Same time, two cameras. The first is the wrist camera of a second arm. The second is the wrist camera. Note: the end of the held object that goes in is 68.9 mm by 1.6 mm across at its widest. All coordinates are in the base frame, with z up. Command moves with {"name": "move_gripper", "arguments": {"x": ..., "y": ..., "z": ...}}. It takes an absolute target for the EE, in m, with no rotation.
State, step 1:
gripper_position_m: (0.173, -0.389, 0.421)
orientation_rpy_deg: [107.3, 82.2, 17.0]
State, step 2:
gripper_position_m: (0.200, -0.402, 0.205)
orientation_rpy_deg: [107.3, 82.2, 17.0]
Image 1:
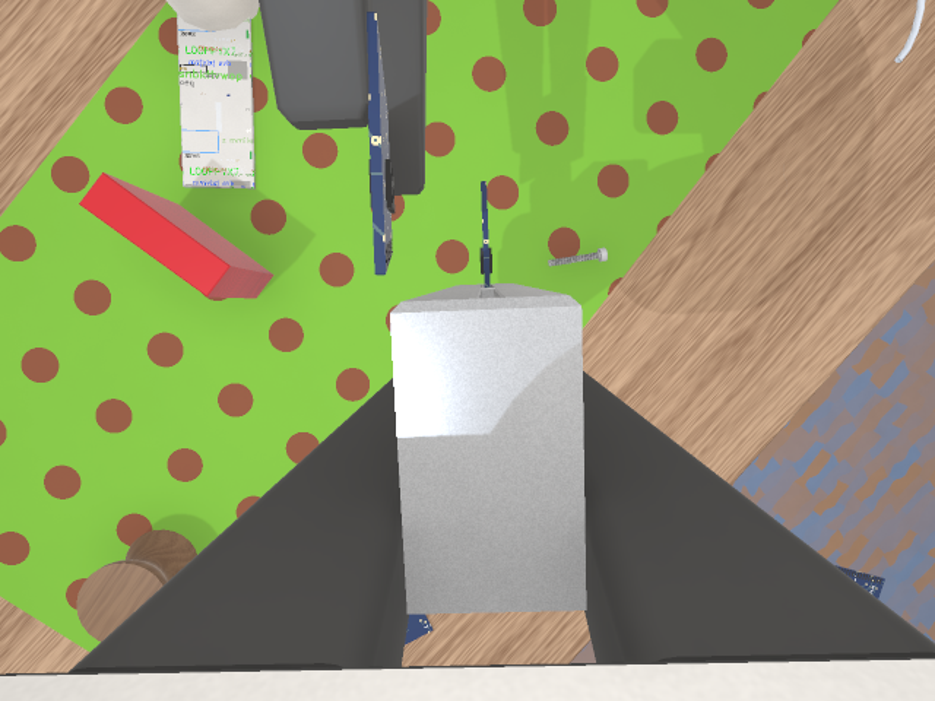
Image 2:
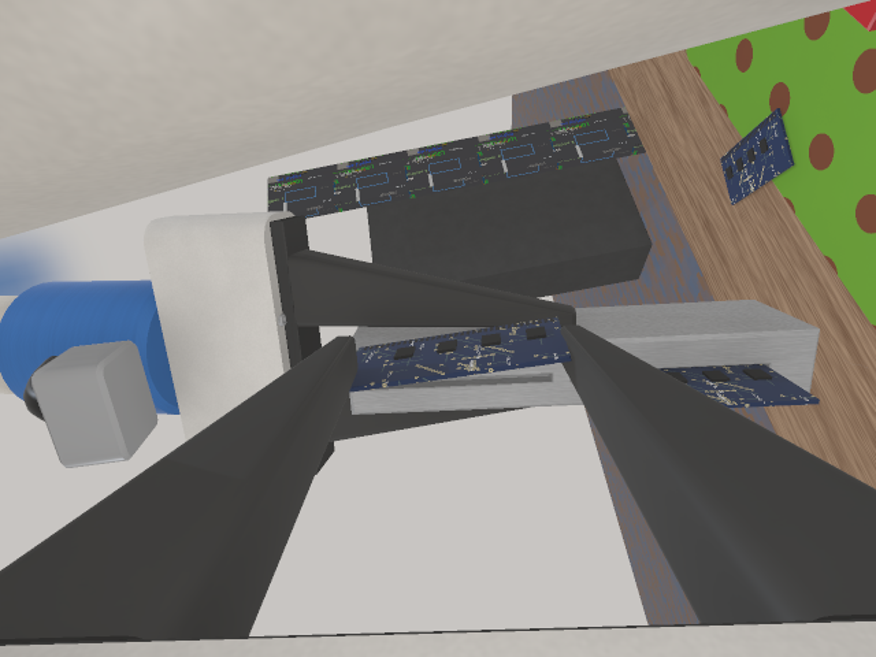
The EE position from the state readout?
(0.200, -0.402, 0.205)
